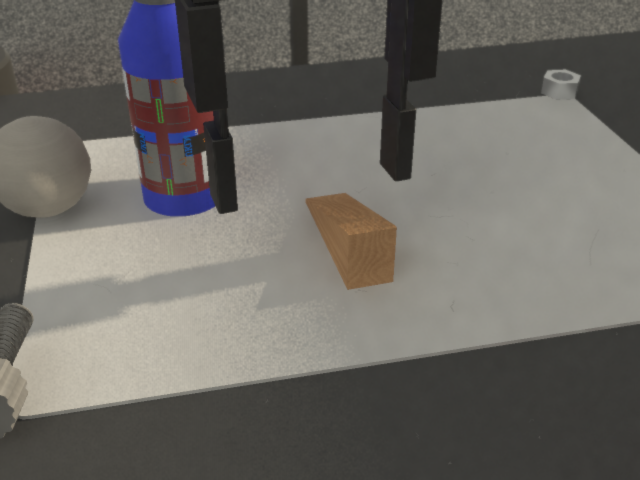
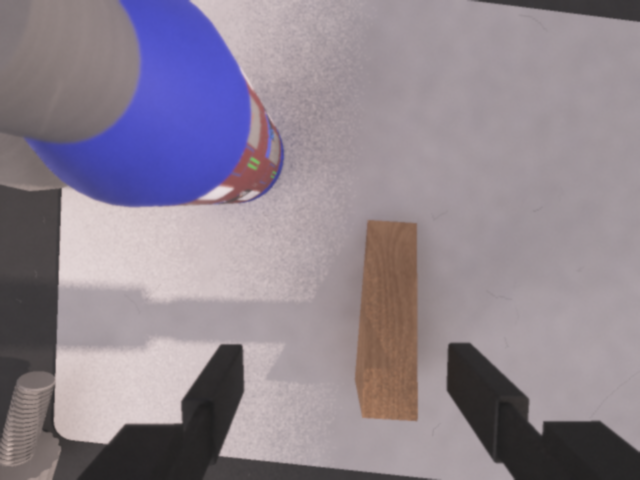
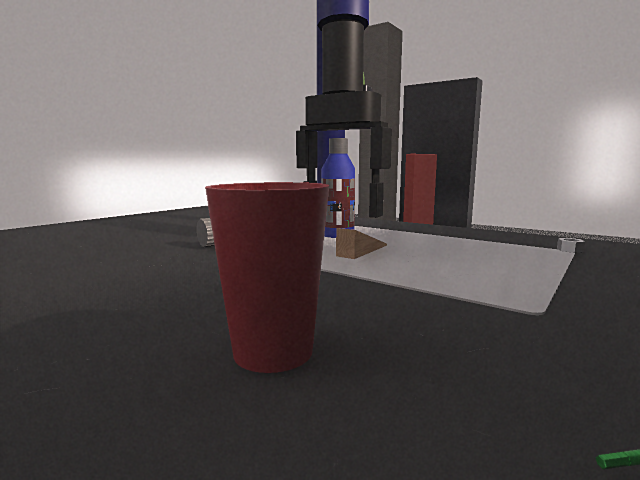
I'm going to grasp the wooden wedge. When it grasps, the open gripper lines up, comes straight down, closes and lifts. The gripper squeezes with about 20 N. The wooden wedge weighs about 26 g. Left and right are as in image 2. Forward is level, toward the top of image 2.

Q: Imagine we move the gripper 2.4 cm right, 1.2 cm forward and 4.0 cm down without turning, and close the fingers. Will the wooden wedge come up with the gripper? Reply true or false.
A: true

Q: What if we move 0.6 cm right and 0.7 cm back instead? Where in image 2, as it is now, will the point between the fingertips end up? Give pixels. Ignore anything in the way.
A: (360, 383)

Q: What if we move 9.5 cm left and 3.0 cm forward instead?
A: (109, 297)

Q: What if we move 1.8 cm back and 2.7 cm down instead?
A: (341, 376)

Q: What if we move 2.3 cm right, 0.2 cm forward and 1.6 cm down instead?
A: (394, 347)

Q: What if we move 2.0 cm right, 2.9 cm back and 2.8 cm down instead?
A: (381, 396)
